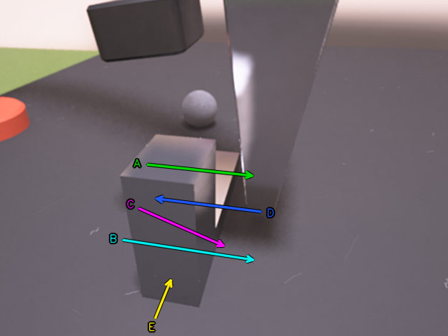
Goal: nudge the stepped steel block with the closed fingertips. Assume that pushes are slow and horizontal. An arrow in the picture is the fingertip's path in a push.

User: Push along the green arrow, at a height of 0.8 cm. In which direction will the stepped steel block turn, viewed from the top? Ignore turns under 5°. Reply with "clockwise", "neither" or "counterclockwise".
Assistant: clockwise

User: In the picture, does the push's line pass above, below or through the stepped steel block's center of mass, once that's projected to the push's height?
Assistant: Above it
